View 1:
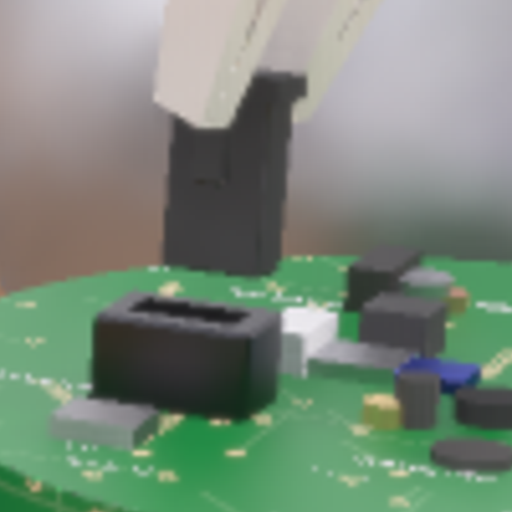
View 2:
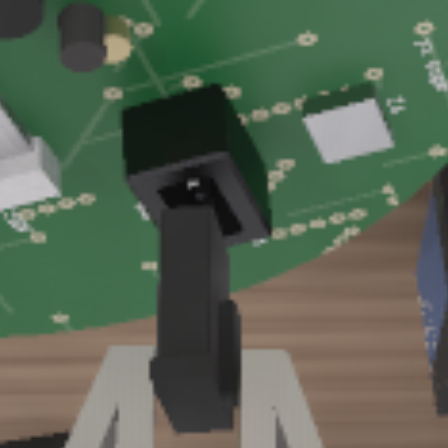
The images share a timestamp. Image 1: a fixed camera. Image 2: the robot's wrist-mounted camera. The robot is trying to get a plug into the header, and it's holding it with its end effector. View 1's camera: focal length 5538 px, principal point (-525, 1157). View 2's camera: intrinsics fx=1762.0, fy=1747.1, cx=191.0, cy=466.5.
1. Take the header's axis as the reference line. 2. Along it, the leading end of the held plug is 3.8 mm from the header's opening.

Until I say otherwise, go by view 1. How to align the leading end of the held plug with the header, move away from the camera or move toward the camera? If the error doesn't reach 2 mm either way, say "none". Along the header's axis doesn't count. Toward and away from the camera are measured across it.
none
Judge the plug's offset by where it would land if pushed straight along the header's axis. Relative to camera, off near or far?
Near
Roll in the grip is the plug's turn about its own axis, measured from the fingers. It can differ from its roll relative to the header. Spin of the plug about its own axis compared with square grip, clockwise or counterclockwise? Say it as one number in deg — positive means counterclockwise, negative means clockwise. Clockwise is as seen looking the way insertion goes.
11
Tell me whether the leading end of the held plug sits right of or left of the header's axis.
Right
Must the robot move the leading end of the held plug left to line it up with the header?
Yes
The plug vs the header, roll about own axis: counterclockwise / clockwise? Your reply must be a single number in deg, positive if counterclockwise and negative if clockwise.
-9
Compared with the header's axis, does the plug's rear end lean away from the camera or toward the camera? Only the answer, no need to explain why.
Away
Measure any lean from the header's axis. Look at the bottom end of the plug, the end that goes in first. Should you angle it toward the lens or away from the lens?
away
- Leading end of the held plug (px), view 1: (219, 270)
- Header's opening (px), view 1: (189, 311)
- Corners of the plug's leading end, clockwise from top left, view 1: (158, 266), (183, 261), (281, 274), (256, 280)
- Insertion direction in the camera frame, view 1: [-0.02, 0.92, 0.40]
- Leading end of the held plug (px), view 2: (195, 232)
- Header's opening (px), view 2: (201, 210)
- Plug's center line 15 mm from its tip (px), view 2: (193, 391)
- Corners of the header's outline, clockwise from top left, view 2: (155, 188), (210, 174), (245, 231), (192, 245)
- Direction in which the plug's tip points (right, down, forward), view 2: [0.01, -0.92, 0.39]
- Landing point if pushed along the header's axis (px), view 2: (192, 196)
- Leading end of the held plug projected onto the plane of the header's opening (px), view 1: (216, 315)
